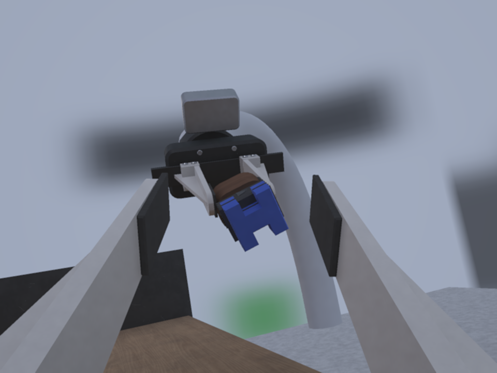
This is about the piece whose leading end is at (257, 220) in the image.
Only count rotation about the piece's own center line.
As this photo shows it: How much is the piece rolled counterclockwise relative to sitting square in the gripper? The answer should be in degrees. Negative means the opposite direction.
20
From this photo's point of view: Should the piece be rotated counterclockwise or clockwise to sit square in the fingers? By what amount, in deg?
Clockwise, 20°
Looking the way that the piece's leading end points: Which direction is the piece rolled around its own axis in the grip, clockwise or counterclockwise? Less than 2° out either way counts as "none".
Clockwise
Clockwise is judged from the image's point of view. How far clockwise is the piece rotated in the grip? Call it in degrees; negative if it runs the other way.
-20
